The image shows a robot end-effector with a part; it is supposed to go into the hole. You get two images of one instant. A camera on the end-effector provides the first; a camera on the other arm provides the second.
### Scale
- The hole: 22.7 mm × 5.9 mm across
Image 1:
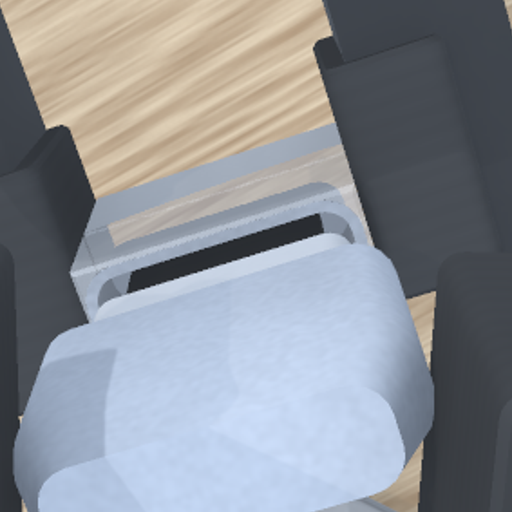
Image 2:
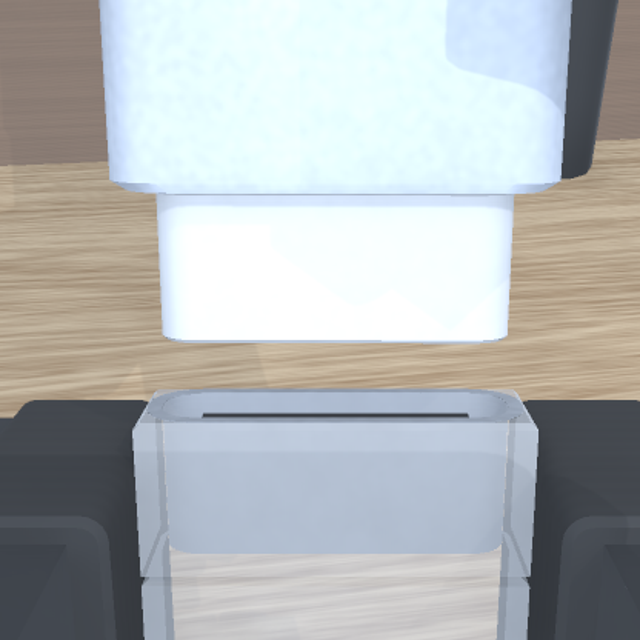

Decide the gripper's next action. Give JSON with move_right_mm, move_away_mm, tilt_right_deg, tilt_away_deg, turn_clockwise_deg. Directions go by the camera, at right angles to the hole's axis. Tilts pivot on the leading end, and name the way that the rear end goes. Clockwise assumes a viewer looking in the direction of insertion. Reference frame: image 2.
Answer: {"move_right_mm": 0.0, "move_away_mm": 0.0, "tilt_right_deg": 0, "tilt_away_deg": 0, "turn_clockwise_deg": 0}

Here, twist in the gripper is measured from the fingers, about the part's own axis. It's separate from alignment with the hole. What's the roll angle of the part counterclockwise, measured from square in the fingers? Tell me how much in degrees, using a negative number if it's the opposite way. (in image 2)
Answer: 20
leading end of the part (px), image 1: [226, 295]
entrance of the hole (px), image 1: [226, 276]
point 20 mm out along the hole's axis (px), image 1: [223, 370]
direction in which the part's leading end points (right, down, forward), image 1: [0.01, -0.33, 0.94]
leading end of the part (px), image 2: [334, 334]
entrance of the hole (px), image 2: [335, 405]
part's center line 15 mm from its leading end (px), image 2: [335, 93]
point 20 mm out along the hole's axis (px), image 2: [335, 89]
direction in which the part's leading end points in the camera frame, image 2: [0.00, 0.95, 0.30]
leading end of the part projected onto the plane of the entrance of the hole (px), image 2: [334, 405]
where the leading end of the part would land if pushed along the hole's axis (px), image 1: [226, 276]
